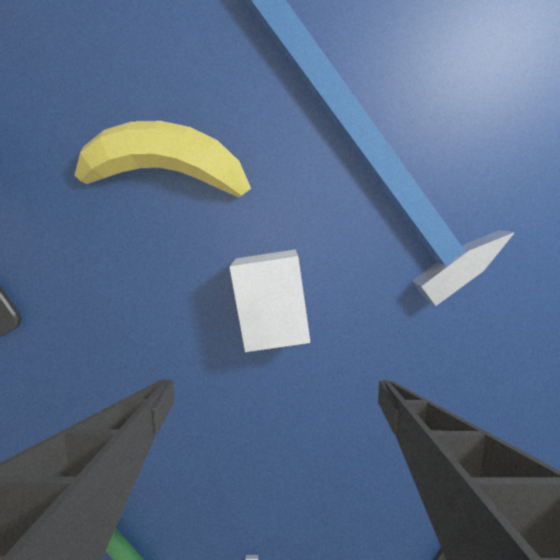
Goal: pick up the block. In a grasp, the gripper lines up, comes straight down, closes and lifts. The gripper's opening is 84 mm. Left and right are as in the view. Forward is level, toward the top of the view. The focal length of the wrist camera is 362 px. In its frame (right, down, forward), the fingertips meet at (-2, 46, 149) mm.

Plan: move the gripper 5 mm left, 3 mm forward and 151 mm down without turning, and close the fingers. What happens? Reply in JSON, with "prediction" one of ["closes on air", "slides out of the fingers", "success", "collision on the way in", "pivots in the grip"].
{"prediction": "success"}

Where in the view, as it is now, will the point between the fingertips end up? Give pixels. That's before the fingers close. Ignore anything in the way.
(272, 294)

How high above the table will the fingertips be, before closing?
8 mm
